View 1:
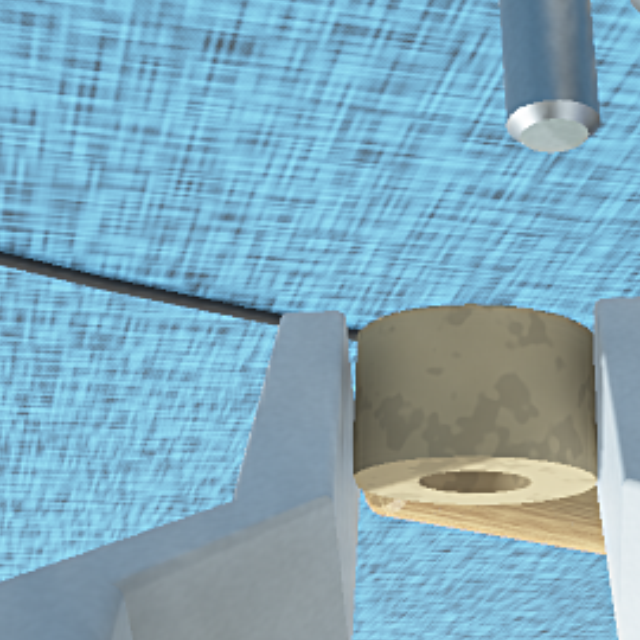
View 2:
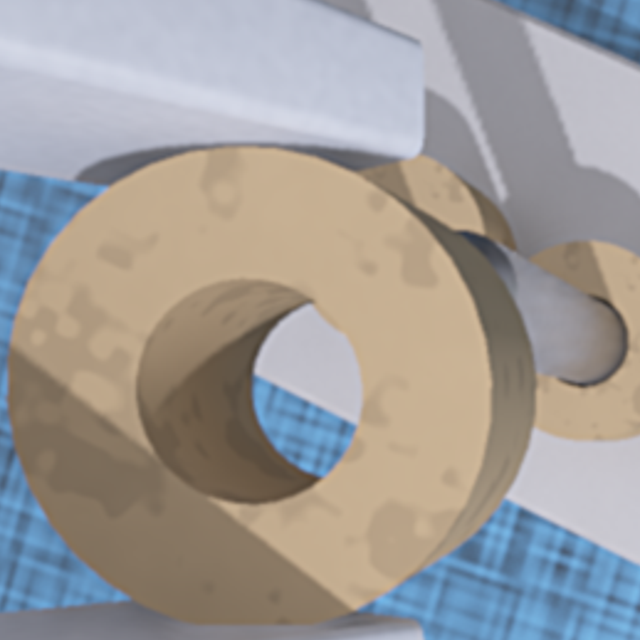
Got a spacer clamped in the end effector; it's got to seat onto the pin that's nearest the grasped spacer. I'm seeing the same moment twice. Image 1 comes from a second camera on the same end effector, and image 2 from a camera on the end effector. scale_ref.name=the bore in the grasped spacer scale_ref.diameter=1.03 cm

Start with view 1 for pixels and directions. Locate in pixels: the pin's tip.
(554, 135)
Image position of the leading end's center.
(477, 338)
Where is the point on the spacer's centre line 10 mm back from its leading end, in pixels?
(475, 444)
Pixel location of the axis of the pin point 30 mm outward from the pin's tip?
(574, 424)
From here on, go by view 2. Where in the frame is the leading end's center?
(343, 389)
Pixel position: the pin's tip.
(451, 288)
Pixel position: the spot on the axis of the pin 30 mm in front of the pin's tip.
(248, 208)
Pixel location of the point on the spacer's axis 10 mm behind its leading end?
(277, 391)
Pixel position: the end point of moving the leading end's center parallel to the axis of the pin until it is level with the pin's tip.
(462, 402)
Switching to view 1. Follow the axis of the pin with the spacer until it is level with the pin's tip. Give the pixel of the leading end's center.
(468, 143)
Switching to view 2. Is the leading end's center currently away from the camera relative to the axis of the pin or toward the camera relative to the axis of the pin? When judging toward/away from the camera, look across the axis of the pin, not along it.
toward
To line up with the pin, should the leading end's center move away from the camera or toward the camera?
away
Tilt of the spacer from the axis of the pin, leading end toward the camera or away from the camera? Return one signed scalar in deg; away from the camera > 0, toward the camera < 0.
7
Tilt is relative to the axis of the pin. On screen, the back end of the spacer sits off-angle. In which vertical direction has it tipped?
Down
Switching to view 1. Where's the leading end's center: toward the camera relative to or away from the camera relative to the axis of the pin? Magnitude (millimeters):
away, 0.5 mm
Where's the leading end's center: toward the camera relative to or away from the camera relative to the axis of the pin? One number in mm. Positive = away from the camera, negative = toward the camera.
0.5
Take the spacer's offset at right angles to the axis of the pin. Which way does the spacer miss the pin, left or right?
left
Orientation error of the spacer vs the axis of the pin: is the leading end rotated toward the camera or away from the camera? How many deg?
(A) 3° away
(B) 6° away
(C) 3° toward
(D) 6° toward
D
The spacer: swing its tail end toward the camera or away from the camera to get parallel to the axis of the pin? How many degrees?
toward, 6°
